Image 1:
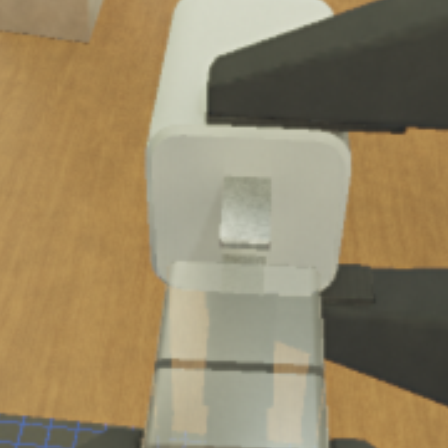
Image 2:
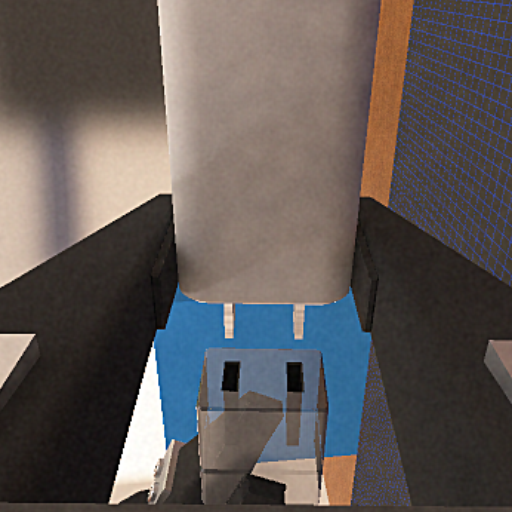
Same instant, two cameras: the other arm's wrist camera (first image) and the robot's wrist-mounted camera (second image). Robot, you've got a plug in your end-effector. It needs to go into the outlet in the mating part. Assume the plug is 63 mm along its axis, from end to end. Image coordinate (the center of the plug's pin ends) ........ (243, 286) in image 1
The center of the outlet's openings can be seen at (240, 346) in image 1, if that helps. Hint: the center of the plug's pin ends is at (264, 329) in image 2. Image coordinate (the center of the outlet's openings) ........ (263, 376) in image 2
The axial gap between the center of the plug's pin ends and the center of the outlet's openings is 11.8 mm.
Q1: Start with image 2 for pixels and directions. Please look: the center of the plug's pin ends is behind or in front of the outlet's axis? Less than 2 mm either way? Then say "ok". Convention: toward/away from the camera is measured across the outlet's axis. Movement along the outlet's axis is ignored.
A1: ok
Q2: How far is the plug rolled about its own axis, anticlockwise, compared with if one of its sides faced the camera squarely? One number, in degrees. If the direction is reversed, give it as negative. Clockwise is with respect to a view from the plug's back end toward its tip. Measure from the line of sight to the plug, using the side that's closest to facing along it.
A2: 0
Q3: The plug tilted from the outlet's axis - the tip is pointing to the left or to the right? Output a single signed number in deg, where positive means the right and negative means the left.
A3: 0
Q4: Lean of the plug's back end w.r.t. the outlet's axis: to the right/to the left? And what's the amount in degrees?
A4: 0°
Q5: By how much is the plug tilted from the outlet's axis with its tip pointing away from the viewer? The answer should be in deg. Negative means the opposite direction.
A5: 0
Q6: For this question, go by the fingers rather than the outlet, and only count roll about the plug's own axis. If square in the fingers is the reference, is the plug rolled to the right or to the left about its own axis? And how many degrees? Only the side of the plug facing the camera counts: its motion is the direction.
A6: 0°
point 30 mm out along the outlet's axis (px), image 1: (246, 209)
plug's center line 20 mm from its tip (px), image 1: (246, 203)
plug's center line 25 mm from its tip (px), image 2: (266, 209)
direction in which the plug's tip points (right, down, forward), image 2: [-0.02, 0.90, 0.45]
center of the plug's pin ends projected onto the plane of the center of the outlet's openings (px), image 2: (263, 376)
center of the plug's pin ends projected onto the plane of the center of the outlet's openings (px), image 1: (240, 346)
